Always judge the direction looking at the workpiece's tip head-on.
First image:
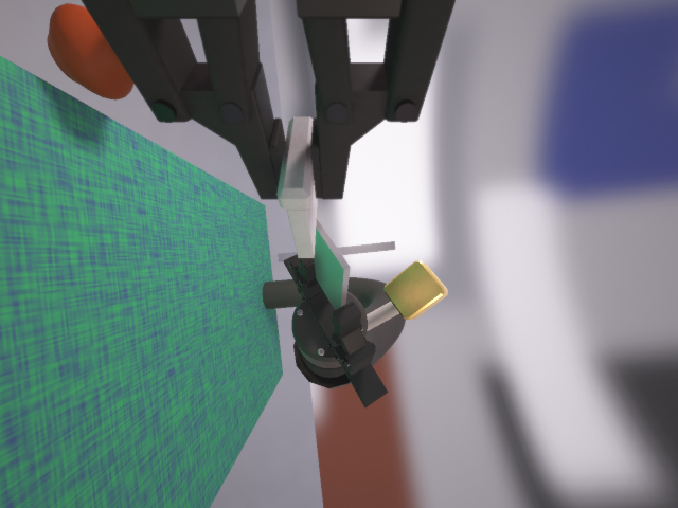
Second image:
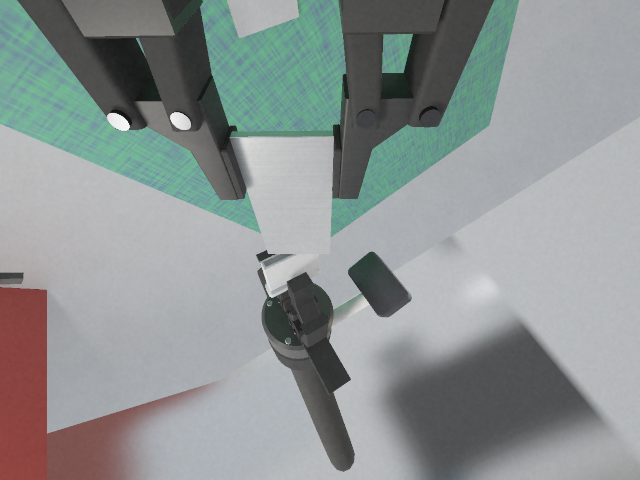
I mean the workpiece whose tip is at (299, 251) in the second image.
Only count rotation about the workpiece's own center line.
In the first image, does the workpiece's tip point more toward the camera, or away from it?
toward
